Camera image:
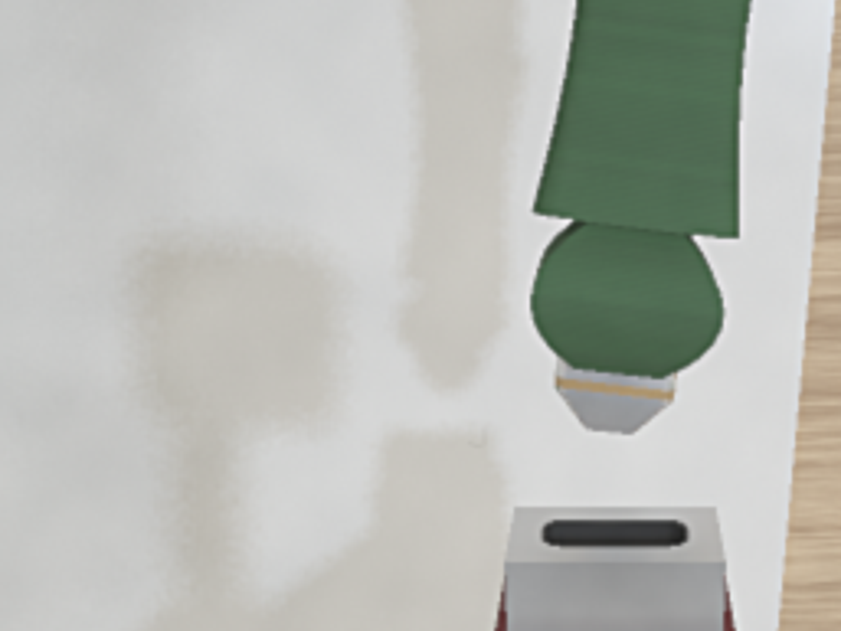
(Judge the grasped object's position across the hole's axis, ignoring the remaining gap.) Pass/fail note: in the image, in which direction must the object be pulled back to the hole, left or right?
Right

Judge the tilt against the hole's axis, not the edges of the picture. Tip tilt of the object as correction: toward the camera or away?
As correction, the tip should be tilted 3.3° away from the camera.

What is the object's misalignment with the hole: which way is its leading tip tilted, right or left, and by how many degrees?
Left, 7.0 degrees

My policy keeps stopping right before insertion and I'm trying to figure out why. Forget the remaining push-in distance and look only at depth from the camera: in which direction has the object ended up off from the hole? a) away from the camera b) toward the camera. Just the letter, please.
a
